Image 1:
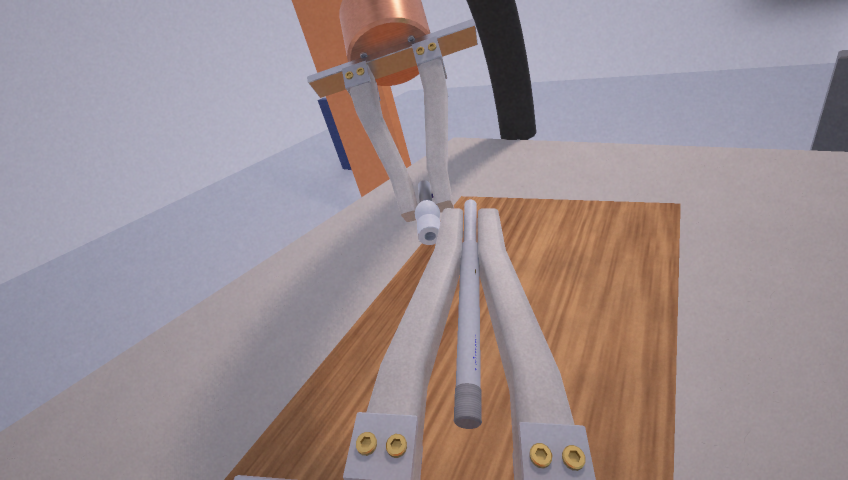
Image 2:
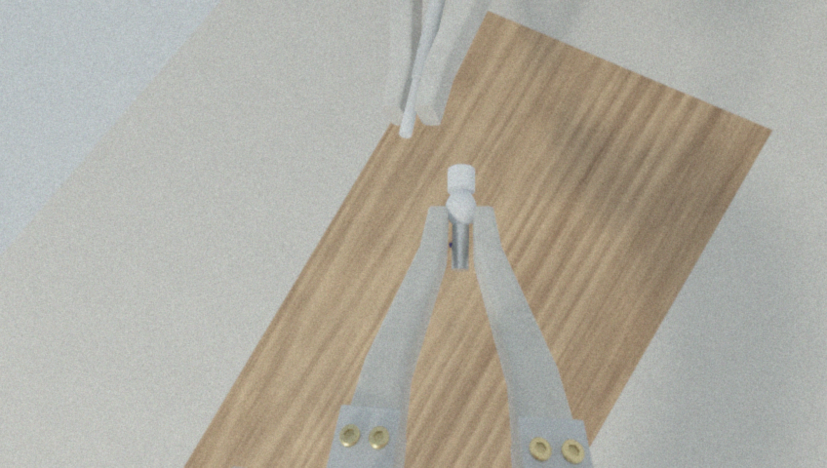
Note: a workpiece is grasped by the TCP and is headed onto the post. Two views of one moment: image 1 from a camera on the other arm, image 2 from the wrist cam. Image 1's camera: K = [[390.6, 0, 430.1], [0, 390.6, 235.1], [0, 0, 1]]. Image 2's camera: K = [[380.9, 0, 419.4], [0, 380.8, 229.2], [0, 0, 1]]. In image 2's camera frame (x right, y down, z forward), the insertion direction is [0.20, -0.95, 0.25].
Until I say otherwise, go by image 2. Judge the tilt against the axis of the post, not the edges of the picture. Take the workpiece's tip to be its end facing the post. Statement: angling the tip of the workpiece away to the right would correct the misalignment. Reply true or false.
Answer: true
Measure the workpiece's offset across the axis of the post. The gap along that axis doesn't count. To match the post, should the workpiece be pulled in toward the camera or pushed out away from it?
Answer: Pulled in
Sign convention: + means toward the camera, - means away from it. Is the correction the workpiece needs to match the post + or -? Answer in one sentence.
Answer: The correction is +.
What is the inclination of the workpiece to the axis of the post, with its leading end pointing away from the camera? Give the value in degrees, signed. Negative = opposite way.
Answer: +2
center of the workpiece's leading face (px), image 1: (430, 236)
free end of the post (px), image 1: (470, 204)
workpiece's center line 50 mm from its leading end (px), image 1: (424, 186)
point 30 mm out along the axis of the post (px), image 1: (470, 170)
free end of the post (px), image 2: (405, 135)
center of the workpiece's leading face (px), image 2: (461, 169)
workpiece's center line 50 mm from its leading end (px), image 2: (460, 268)
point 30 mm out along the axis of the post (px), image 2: (390, 194)
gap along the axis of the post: 4.2 mm
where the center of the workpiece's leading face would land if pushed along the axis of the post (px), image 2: (462, 162)
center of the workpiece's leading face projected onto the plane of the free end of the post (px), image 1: (429, 241)
